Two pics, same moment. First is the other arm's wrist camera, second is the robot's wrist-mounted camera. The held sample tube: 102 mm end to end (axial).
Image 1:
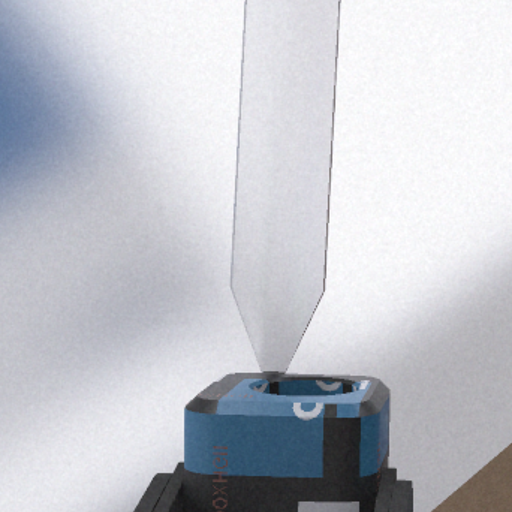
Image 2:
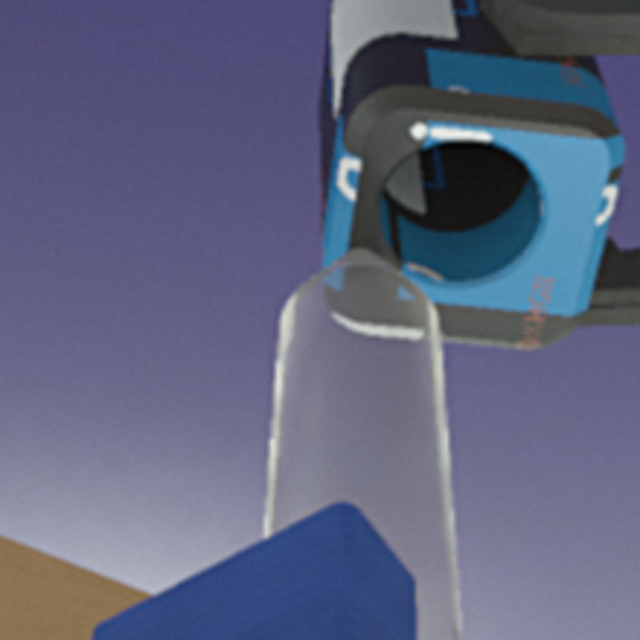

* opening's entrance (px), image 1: (306, 385)
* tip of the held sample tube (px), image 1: (273, 372)
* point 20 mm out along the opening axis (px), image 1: (308, 267)
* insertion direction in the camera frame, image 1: [-0.03, 1.00, 0.07]
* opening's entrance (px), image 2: (461, 214)
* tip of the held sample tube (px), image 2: (359, 264)
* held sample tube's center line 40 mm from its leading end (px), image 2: (359, 477)
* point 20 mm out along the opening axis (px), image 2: (477, 314)
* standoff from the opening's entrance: 0.3 mm
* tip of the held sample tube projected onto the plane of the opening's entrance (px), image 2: (359, 263)
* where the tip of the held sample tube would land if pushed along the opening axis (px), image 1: (273, 374)
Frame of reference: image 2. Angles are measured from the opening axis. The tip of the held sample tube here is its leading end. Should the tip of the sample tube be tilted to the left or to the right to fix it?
The tip should be tilted to the left.
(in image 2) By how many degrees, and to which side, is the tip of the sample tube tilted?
2° to the right
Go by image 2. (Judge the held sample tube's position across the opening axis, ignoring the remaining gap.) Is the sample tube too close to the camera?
No.
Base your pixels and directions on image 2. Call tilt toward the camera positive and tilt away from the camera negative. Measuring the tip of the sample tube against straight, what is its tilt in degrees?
-2°
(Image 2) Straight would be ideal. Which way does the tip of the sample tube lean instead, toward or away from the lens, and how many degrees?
Away from the lens, 2°
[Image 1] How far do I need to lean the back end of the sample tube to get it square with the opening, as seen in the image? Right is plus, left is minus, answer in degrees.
-2°
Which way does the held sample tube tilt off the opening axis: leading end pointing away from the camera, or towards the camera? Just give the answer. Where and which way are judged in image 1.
towards
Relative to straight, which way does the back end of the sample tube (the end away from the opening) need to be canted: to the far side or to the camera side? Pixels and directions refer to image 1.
Camera side
